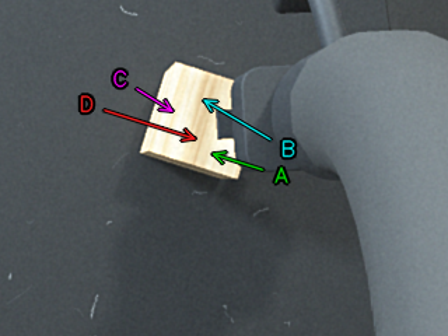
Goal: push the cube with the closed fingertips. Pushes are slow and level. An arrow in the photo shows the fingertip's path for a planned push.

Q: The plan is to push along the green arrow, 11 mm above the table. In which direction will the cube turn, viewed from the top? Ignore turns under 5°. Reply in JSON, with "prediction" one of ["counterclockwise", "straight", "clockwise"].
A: {"prediction": "clockwise"}
